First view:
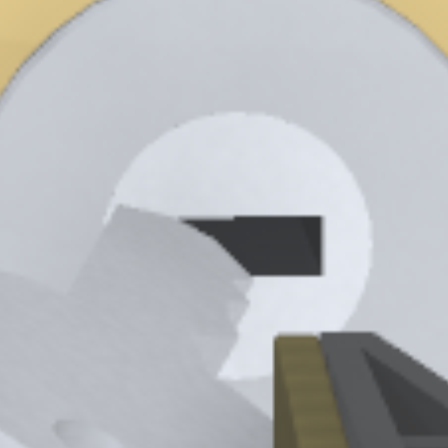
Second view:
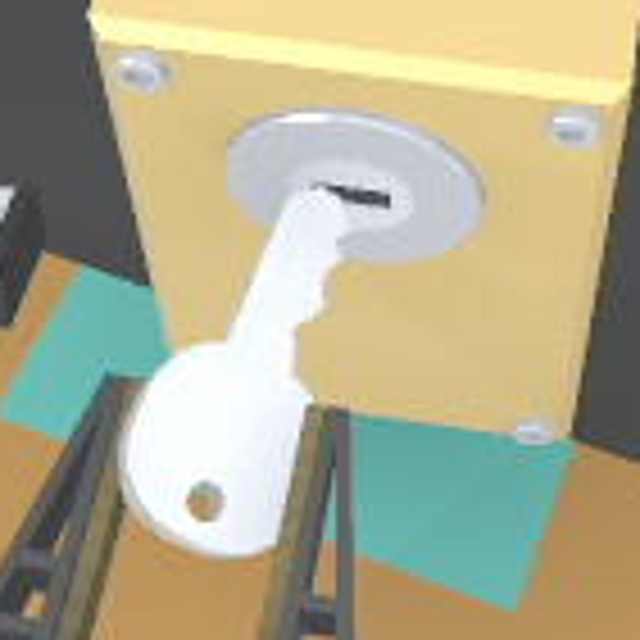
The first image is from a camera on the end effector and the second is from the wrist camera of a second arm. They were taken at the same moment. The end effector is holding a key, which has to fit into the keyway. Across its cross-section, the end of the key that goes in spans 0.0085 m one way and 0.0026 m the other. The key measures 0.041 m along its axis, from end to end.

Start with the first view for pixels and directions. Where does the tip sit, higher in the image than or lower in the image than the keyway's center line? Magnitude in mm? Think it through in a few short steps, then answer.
Tip at [184, 249], keyway at [236, 246]
Gap along the axis ≈ 0.4 mm
Pushed straight in, it lands at [183, 247]
Its miss has a component of 1.1 px toward the bottom of the picture
Scale that way ≈ 18.45 px/mm
Offset = 1.1 / 18.45 = 0.1 mm
Answer: 0.1 mm lower
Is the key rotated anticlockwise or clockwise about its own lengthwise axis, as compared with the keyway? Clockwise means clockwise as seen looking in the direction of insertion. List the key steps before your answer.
Across its tip, its midline runs from [163, 237] to [204, 261]
Matched to the keyway, that would run from [160, 248] to [207, 249]
So it's rolled about 29° clockwise
Answer: Clockwise
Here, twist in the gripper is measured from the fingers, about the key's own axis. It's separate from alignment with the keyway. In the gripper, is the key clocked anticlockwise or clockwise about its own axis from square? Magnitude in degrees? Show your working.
Across its tip, its midline runs from [163, 237] to [204, 261]
Square in the fingers, that would run from [160, 248] to [207, 250]
So it's rolled about 28° clockwise
Answer: 28 degrees clockwise
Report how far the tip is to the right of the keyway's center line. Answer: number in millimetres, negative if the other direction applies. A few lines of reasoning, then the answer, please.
Tip at [184, 249], keyway at [236, 246]
Gap along the axis ≈ 0.4 mm
Pushed straight in, it lands at [183, 247]
Its miss has a component of 52.9 px to the left
Scale that way ≈ 18.66 px/mm
Offset = 52.9 / 18.66 = 2.8 mm
Answer: -2.8
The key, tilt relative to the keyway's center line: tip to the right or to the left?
Right
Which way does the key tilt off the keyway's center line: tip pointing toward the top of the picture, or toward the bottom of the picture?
Up
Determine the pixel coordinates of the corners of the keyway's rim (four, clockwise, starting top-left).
[151, 218], [322, 215], [322, 275], [151, 278]
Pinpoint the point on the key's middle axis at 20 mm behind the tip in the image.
[133, 360]
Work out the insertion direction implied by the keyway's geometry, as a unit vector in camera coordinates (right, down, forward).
[0.01, -0.22, 0.98]
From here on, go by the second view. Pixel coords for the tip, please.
[325, 195]
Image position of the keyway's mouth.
[350, 195]
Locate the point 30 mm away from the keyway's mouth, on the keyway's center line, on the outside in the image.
[297, 441]
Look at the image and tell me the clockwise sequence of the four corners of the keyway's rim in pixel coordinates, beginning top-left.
[310, 182], [390, 192], [391, 208], [311, 197]
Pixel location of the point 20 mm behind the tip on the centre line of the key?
[261, 352]
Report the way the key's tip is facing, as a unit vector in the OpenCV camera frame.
[0.29, -0.79, 0.55]
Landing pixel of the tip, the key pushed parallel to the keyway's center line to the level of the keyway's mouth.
[326, 192]
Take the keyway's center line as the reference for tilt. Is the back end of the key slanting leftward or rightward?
It slants leftward.
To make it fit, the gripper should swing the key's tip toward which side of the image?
Left
